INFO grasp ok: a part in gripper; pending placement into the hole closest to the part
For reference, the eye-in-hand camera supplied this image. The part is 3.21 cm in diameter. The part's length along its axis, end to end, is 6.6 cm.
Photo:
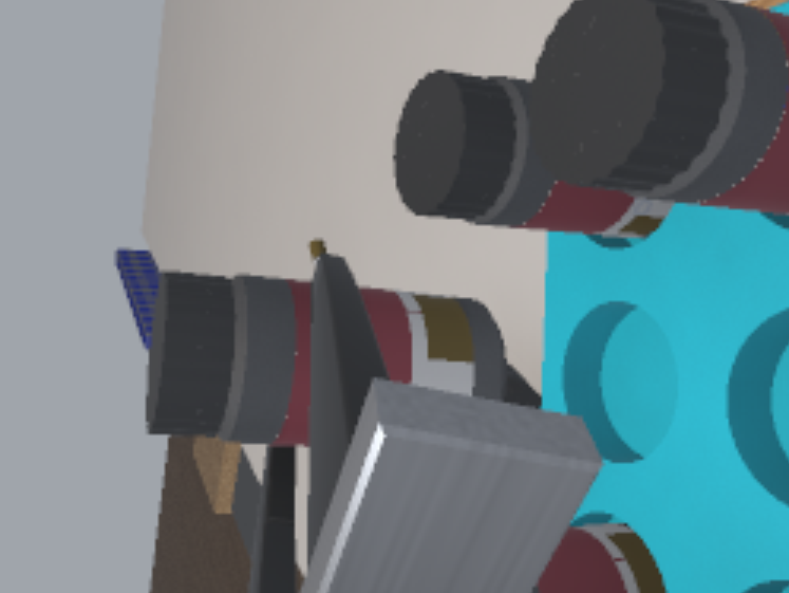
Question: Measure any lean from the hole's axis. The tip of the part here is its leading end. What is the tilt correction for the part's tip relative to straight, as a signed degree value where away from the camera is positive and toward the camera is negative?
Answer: +5°
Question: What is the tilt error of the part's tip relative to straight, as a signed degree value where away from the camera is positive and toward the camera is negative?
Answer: -5°
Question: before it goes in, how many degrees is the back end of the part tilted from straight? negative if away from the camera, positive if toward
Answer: -5°
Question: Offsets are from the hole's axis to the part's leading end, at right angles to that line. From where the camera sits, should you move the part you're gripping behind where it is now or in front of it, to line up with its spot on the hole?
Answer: Behind
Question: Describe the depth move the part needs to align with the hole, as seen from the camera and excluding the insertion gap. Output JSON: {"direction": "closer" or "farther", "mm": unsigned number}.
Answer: {"direction": "farther", "mm": 6.0}
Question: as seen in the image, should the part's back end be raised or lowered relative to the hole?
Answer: it should be lowered.
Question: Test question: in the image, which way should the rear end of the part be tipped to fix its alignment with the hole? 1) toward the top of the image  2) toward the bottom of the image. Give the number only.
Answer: 2
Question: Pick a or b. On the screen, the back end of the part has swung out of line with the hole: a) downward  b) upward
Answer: b
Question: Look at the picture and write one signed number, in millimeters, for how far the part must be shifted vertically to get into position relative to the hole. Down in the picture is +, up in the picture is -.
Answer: +1.3 mm
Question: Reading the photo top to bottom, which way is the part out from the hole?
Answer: Toward the top
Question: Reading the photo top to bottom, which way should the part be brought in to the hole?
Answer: Toward the bottom
